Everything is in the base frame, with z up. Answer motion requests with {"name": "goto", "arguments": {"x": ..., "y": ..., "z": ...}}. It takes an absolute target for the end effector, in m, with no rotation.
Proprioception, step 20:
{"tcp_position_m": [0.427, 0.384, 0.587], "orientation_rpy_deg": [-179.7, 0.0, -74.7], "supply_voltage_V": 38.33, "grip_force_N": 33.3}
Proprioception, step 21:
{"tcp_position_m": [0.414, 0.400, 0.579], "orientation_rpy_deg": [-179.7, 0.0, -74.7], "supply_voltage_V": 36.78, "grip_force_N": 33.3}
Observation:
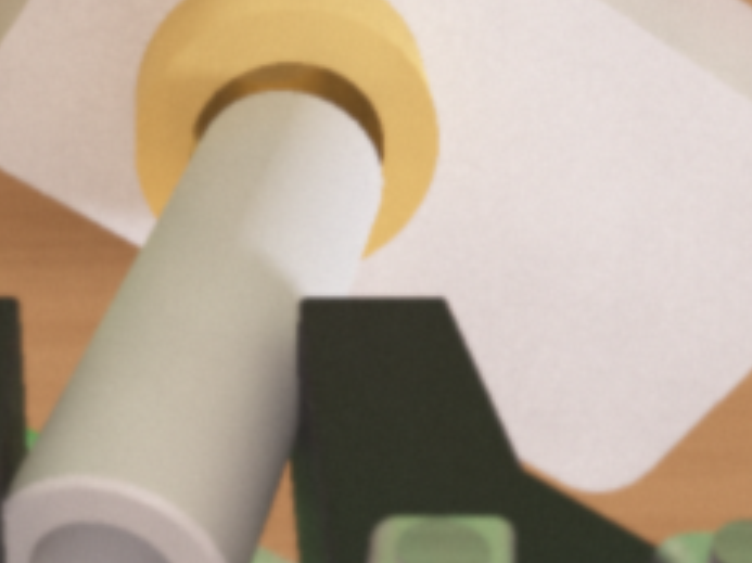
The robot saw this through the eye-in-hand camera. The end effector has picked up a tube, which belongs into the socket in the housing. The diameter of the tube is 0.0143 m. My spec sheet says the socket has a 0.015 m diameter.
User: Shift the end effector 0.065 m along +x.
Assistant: {"name": "goto", "arguments": {"x": 0.479, "y": 0.400, "z": 0.579}}
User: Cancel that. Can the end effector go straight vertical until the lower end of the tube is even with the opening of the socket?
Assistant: {"name": "goto", "arguments": {"x": 0.414, "y": 0.400, "z": 0.577}}
